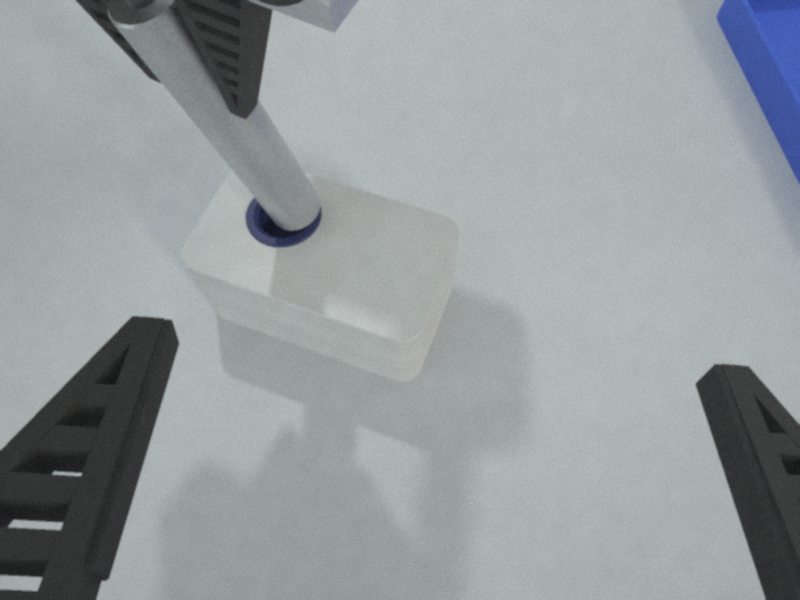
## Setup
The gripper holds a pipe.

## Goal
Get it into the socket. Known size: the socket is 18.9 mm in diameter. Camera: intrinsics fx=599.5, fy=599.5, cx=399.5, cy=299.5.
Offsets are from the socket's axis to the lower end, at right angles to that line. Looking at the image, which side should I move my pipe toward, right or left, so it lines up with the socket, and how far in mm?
Left, 5 mm
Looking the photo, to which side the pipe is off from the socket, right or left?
Right
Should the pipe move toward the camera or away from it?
away
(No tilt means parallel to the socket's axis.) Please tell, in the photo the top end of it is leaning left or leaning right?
left
